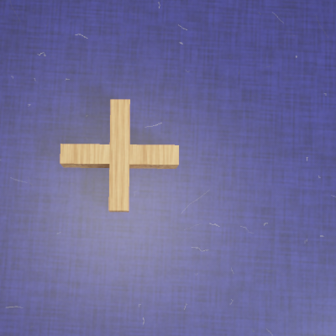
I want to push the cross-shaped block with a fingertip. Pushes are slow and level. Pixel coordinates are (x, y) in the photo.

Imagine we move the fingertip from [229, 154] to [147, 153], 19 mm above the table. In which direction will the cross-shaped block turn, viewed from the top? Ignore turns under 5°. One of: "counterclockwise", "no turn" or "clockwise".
no turn
